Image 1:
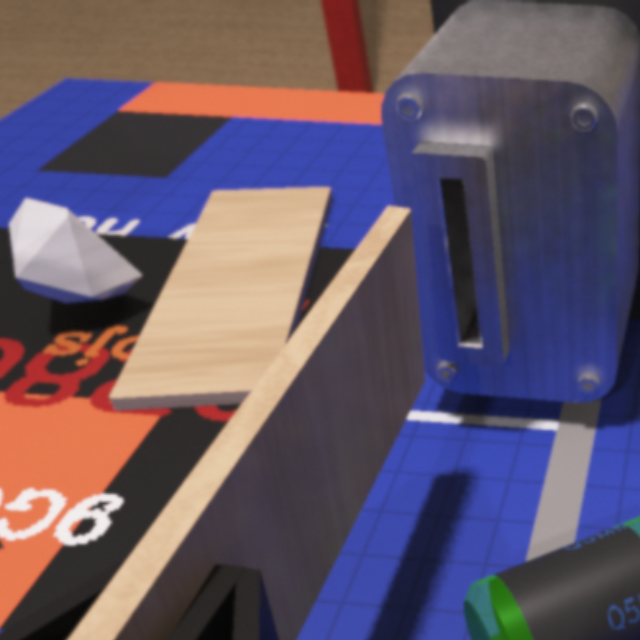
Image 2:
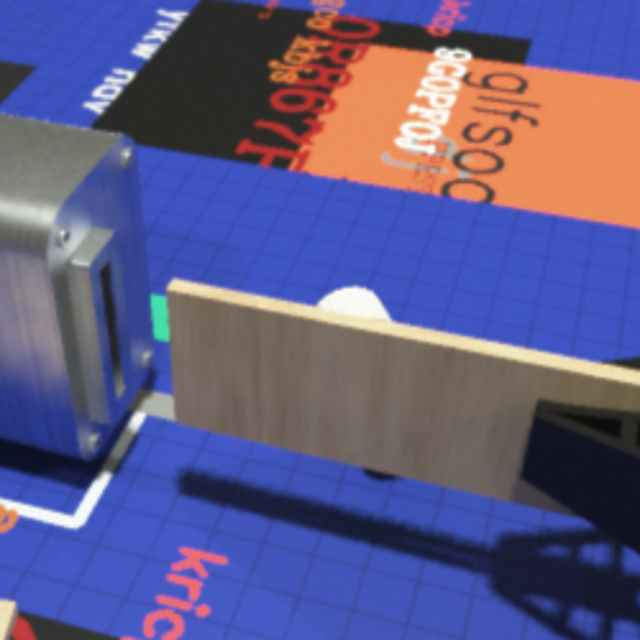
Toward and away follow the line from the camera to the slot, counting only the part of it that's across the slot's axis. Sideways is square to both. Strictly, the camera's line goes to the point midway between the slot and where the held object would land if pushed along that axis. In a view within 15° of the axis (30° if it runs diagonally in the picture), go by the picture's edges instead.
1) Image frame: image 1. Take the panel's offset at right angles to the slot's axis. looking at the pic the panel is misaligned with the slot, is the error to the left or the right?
to the left
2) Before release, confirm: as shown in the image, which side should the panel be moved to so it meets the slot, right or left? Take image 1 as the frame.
Right
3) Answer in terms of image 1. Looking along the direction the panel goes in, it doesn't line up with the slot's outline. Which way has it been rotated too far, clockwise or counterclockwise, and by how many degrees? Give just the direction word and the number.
clockwise 3
